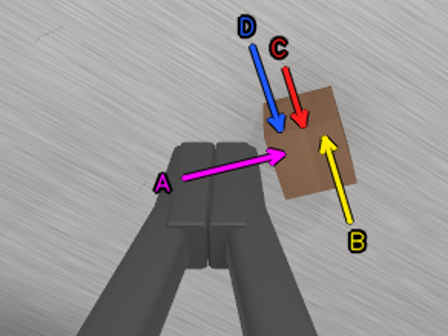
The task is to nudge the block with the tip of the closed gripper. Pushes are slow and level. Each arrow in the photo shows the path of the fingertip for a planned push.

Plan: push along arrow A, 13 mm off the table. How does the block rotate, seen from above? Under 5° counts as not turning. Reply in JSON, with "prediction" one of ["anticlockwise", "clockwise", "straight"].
{"prediction": "straight"}
